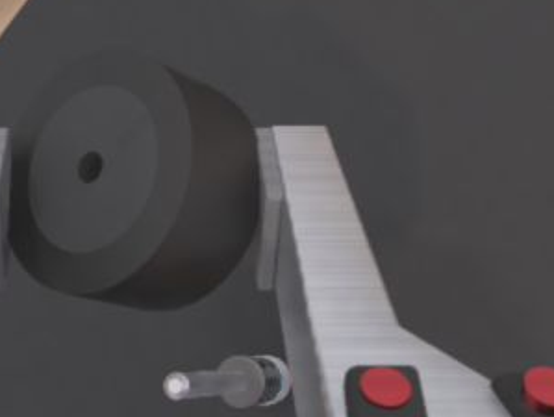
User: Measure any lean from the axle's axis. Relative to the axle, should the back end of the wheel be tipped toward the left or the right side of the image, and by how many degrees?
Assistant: Toward the right side, 22 degrees
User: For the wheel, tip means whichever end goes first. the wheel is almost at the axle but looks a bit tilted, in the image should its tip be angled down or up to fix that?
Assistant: its tip should be angled up.
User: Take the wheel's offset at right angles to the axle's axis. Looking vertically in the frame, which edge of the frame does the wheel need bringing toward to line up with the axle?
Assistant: The bottom edge
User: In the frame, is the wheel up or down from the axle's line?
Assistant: It's up from the line in the frame.
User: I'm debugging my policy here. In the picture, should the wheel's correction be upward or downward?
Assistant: Downward
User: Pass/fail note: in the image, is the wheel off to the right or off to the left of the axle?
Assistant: Off to the right
